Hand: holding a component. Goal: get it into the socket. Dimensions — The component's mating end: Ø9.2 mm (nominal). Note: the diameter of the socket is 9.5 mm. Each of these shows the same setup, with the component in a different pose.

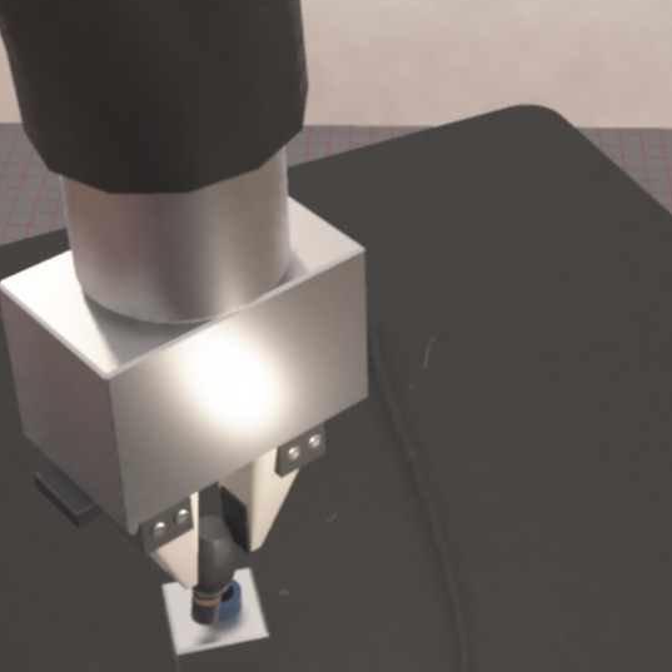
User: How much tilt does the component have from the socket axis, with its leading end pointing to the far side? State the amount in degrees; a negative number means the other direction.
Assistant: -5
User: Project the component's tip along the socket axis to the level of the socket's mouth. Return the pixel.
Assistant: (205, 617)
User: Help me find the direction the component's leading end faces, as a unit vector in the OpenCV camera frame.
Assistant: [-0.12, 0.85, 0.51]

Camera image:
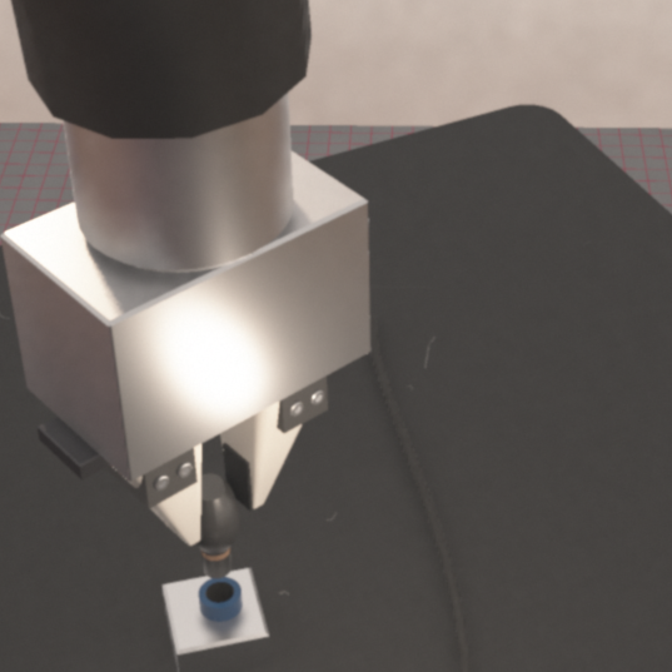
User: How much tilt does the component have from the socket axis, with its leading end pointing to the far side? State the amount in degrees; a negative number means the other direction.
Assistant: 0
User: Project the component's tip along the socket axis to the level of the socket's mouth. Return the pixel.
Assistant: (219, 592)
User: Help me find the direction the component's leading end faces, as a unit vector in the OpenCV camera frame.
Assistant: [-0.01, 0.80, 0.60]
